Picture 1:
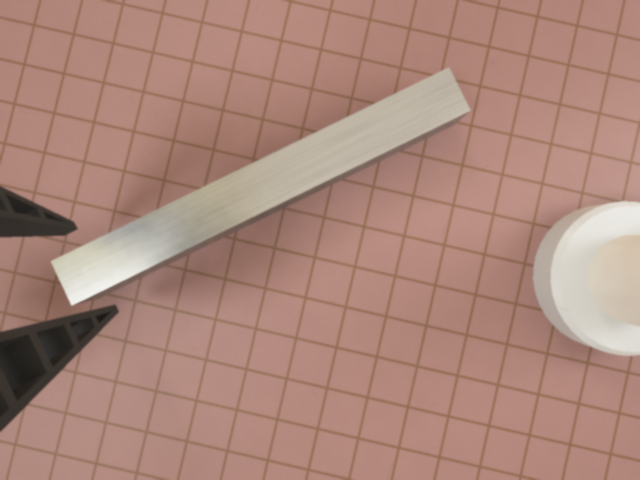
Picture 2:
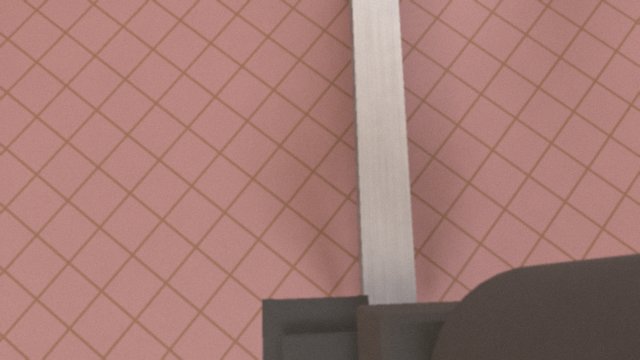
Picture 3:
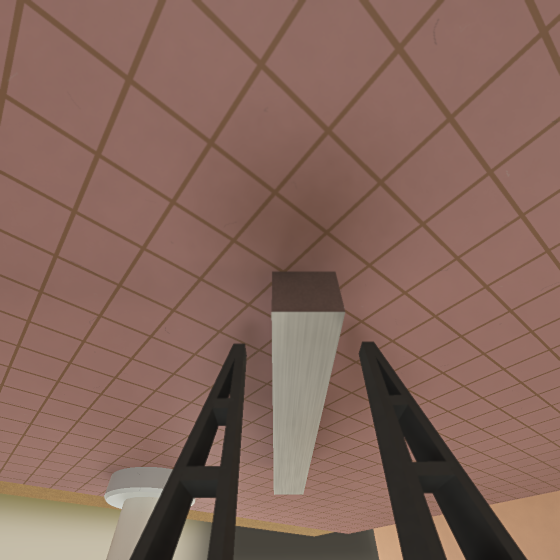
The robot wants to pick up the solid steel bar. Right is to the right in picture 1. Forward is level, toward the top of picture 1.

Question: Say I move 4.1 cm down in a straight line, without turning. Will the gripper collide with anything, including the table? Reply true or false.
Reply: true
